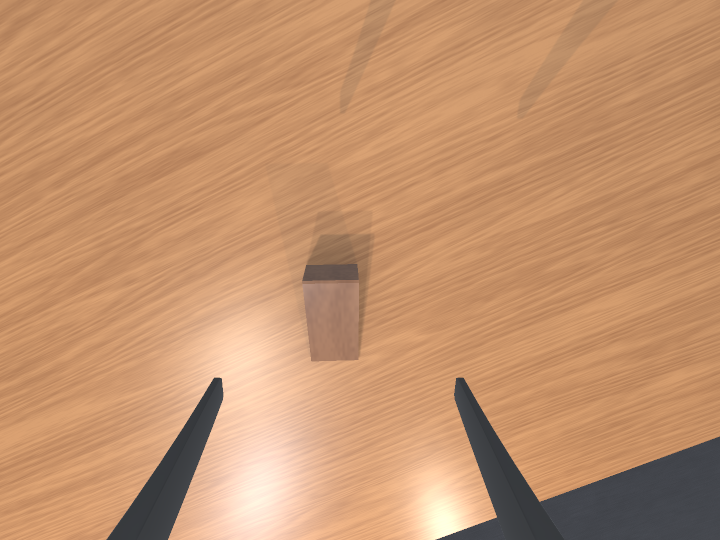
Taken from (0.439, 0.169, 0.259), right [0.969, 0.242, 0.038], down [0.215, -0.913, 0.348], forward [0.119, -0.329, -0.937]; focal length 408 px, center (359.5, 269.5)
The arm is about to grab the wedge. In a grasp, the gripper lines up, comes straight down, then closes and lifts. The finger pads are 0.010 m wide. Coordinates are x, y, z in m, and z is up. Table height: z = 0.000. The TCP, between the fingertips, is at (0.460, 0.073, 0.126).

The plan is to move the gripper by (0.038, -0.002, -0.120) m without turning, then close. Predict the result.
A finger hits the wedge on the way in.

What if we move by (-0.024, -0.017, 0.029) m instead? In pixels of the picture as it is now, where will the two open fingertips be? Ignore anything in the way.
(116, 471) and (394, 468)

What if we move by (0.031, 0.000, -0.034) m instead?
(310, 353) and (498, 354)
